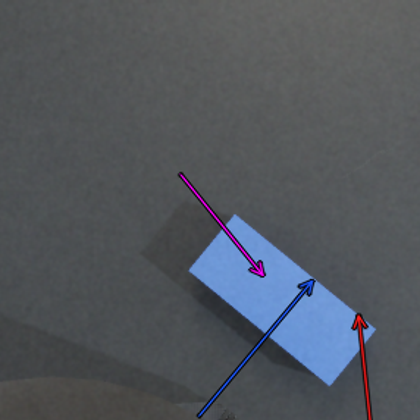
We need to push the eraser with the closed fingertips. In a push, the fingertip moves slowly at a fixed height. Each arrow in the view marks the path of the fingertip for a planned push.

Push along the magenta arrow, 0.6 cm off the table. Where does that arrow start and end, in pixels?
From (180, 174) to (262, 275)

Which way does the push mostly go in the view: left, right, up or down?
down

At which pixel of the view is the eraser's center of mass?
(283, 299)

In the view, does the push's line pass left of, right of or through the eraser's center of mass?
Through it

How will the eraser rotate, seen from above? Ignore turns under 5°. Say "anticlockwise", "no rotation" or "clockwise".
no rotation
